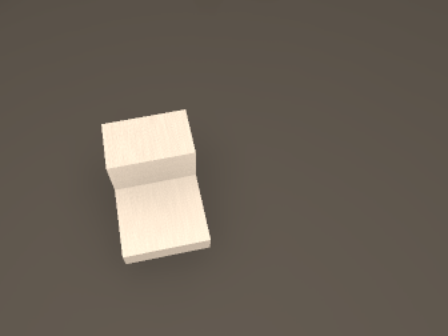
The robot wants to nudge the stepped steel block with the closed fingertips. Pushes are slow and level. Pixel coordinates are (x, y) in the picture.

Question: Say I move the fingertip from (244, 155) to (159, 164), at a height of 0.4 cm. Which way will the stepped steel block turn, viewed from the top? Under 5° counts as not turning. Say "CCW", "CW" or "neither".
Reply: CCW
